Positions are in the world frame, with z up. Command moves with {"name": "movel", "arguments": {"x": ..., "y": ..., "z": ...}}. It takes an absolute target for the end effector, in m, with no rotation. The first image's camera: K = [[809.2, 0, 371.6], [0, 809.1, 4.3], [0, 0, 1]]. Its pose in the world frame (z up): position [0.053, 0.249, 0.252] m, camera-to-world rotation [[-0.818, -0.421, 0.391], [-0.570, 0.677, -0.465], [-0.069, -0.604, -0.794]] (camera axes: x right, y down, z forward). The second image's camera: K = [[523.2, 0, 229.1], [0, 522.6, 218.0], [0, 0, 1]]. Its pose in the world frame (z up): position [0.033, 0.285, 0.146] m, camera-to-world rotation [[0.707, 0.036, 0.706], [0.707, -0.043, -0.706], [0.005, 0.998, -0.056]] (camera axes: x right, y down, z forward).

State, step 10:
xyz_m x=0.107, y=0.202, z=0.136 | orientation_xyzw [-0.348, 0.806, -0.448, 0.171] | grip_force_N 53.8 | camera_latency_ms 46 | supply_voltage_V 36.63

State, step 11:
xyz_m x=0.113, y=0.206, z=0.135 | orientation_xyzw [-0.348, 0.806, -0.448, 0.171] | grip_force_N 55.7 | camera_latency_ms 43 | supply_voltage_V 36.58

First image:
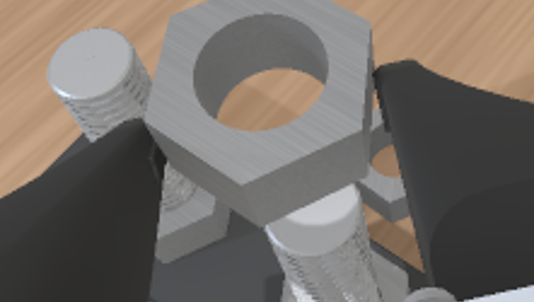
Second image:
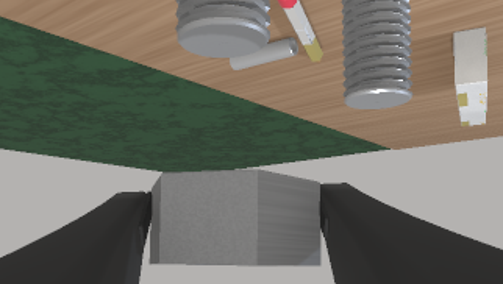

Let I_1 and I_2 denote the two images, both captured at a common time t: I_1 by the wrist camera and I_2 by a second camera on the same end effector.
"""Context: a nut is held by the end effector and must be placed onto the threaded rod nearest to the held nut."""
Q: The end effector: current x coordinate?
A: 0.113

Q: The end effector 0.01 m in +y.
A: {"name": "movel", "arguments": {"x": 0.113, "y": 0.216, "z": 0.135}}

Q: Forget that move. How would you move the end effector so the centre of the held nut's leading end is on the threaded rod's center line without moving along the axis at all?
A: {"name": "movel", "arguments": {"x": 0.110, "y": 0.207, "z": 0.135}}
